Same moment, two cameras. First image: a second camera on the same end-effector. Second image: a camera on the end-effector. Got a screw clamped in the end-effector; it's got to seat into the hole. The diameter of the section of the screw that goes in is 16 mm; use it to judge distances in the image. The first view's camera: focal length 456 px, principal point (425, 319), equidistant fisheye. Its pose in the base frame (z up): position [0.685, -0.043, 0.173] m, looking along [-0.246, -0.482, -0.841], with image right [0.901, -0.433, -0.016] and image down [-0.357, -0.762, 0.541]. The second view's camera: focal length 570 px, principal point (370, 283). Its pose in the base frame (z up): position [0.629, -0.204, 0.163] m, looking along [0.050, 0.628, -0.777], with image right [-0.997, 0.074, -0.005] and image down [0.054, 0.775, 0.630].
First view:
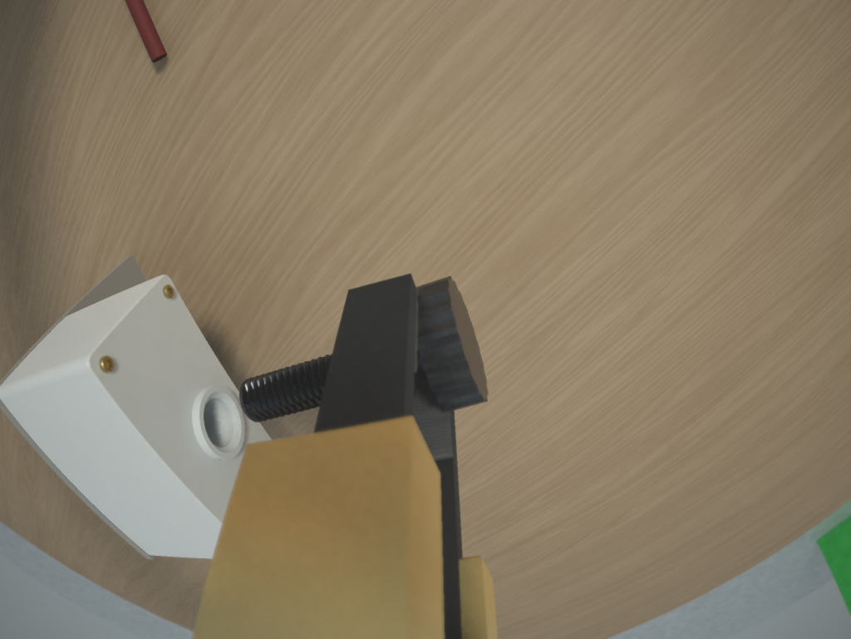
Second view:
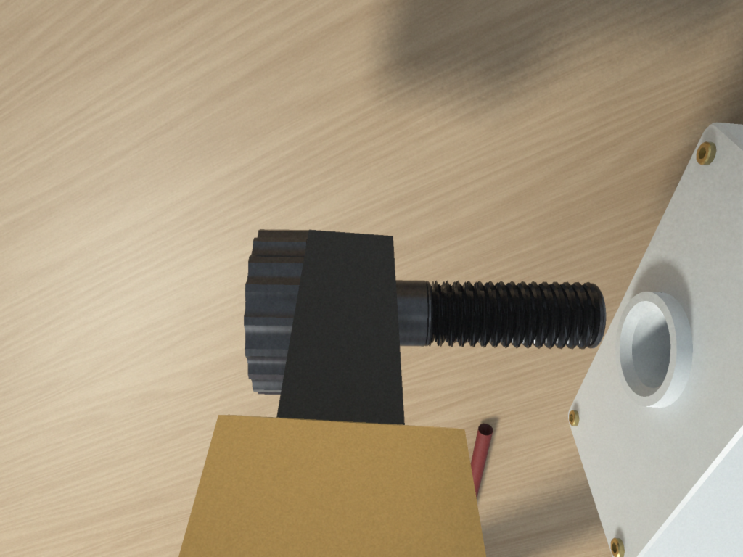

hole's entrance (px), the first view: (223, 421)
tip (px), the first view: (252, 400)
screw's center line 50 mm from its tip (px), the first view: (382, 364)
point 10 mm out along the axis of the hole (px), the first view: (246, 417)
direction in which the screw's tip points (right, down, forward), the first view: [-0.94, 0.29, 0.20]
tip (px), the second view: (593, 315)
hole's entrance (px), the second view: (643, 348)
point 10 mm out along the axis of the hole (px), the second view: (599, 345)
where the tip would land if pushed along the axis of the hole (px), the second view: (629, 318)
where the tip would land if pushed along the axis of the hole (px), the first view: (232, 404)
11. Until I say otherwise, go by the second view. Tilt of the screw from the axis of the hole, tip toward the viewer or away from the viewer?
toward
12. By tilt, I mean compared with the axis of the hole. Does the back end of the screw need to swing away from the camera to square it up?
No
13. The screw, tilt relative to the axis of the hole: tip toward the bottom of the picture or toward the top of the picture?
up
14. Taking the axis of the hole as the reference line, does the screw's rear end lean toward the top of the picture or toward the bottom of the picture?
down
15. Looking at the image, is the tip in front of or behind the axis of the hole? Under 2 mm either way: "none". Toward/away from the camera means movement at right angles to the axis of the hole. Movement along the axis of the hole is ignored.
behind
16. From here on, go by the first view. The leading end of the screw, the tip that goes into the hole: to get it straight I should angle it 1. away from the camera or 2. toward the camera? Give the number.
2
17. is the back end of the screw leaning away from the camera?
no
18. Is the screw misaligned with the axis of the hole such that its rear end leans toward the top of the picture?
yes
